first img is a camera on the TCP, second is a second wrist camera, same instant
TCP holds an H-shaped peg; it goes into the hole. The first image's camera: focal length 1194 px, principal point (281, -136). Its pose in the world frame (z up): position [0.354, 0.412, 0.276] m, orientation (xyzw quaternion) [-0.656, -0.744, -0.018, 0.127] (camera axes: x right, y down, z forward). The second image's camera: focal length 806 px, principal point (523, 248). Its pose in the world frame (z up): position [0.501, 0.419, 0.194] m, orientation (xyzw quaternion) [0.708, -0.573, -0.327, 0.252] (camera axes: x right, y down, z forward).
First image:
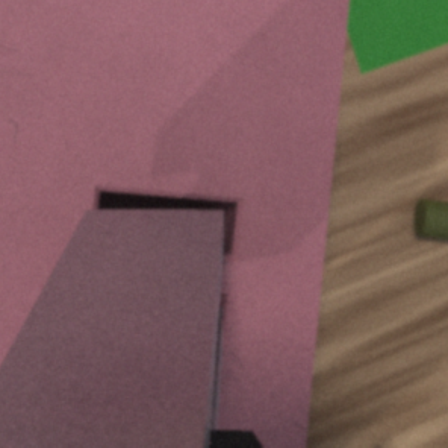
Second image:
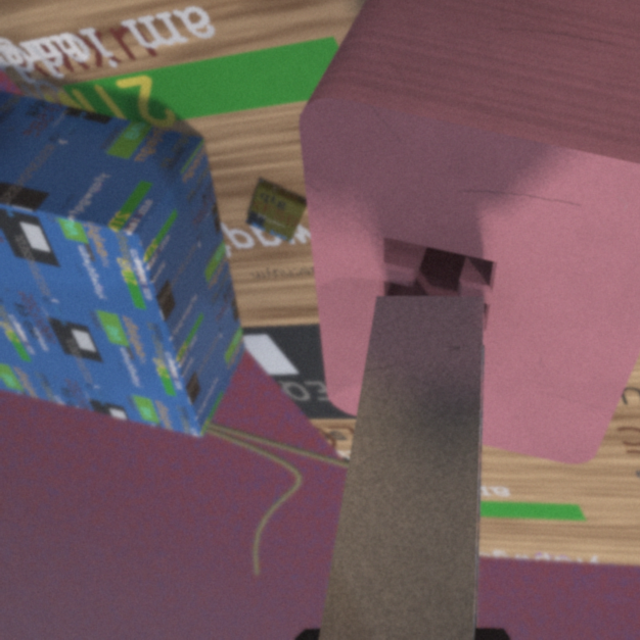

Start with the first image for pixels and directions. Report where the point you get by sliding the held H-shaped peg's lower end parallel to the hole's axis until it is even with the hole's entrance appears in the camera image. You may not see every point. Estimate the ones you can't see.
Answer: (147, 265)
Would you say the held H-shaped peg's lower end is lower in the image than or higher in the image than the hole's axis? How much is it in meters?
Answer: Higher, 0.0007 m
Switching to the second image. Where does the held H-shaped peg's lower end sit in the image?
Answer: (433, 328)
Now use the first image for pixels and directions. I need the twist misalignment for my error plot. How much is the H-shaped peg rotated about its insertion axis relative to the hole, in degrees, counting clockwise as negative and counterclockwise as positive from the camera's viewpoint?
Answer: 7°
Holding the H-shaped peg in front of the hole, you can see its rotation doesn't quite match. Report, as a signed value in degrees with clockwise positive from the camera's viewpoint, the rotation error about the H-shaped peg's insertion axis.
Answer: -7 degrees
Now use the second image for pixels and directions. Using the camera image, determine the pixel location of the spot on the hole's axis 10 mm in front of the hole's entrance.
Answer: (420, 329)
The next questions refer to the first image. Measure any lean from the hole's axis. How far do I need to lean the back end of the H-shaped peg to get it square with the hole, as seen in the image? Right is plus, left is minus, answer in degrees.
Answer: 11°
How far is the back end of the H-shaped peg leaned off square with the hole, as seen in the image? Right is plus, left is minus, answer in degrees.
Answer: -11°
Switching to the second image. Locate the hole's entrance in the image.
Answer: (435, 286)
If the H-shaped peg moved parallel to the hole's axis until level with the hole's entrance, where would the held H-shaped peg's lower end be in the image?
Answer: (445, 290)
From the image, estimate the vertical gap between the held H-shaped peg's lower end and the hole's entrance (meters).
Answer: 0.0087 m
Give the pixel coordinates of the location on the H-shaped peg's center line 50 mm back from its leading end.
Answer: (406, 614)
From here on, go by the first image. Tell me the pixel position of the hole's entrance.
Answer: (161, 269)
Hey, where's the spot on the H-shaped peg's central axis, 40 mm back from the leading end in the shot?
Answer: (122, 402)
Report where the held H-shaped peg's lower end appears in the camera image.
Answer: (154, 277)
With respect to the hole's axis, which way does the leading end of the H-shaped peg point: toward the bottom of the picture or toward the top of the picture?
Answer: Up
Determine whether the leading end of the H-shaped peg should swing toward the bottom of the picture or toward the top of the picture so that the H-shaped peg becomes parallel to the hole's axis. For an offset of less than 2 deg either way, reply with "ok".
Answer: Down
